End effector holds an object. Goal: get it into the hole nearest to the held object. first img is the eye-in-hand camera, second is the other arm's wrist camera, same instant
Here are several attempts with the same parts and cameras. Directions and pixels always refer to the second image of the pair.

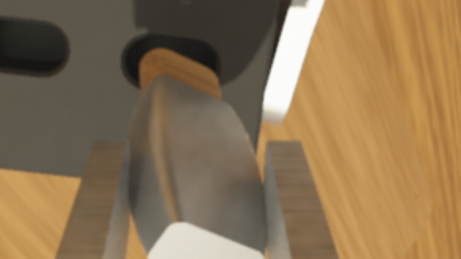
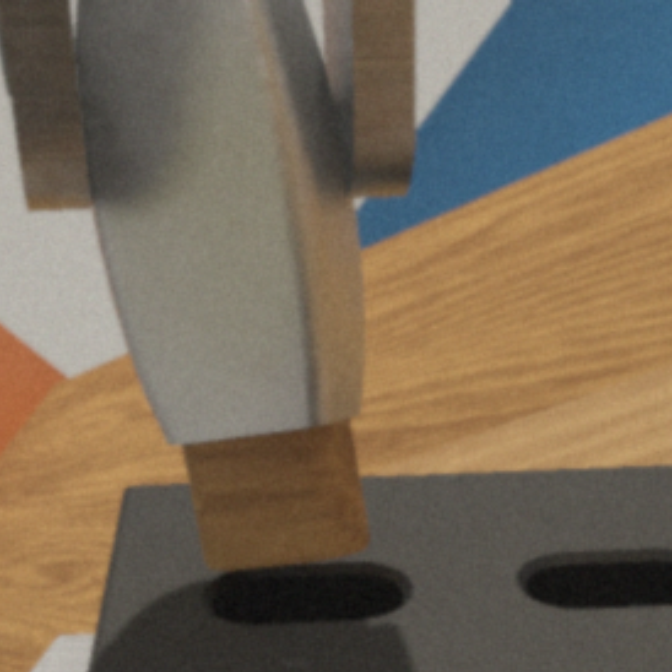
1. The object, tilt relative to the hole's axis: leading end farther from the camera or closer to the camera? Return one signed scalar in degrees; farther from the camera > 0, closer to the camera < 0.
-20

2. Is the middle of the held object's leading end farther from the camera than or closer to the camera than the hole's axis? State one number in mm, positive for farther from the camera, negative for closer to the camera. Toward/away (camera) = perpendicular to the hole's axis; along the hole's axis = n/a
0.8

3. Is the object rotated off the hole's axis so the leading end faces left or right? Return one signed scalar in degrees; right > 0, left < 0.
7

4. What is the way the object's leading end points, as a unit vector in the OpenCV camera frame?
[0.15, 0.97, 0.21]

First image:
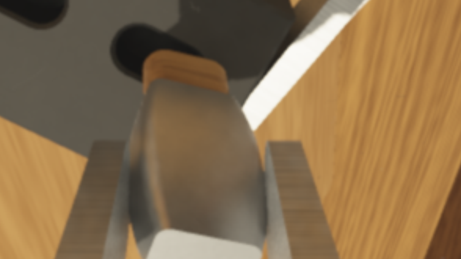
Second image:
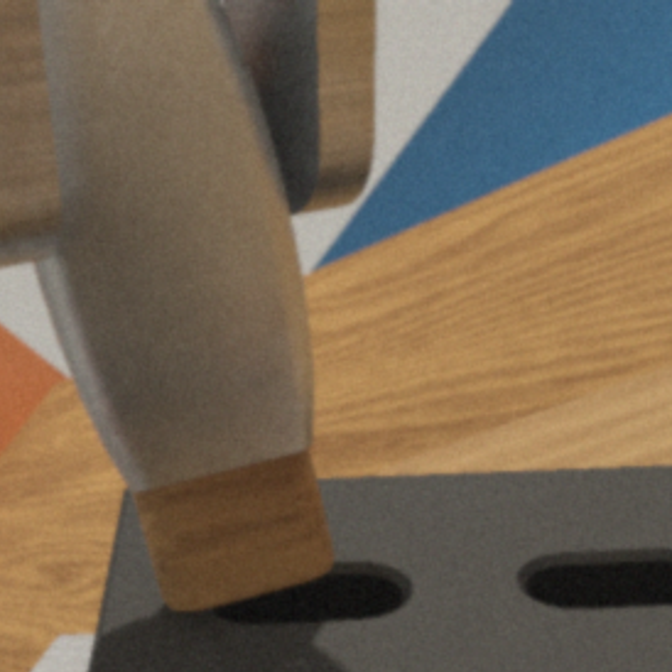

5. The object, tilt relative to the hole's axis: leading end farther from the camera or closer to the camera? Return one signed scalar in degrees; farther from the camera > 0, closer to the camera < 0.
-11

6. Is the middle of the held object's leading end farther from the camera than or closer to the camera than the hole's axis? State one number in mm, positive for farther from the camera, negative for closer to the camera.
-0.7

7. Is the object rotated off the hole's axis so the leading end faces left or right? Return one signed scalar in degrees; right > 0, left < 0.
10

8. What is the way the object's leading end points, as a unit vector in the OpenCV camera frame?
[0.19, 0.91, 0.36]

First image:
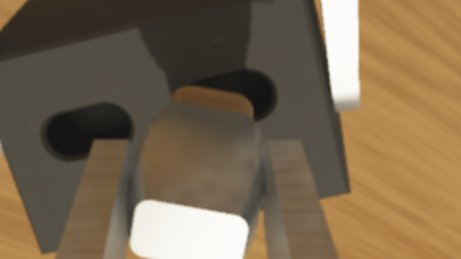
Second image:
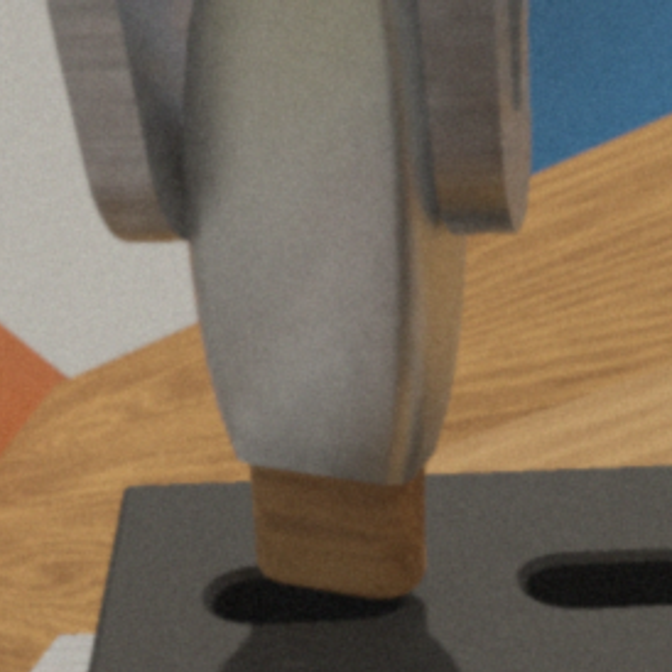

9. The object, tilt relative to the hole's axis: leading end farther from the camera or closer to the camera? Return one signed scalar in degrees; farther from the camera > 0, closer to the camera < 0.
0

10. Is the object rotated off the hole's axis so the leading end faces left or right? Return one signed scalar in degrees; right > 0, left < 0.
0

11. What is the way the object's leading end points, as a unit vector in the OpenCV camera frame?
[-0.01, 0.86, 0.52]

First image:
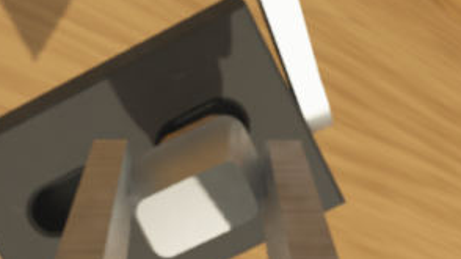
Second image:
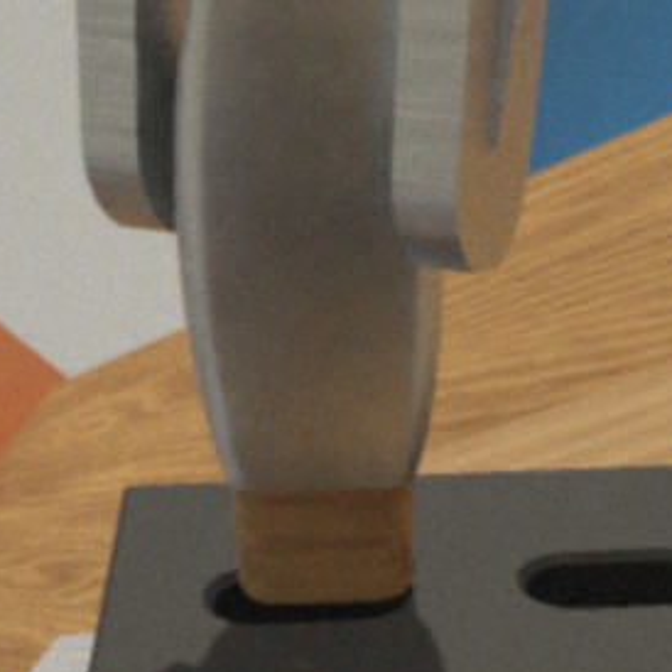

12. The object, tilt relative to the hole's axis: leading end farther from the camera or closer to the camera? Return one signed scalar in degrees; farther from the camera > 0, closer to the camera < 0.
0

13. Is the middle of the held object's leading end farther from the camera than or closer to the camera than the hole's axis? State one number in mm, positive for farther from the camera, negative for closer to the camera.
0.7

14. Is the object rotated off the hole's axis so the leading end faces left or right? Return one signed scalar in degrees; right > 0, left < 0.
0

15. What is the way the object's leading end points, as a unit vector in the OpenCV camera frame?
[-0.01, 0.86, 0.52]
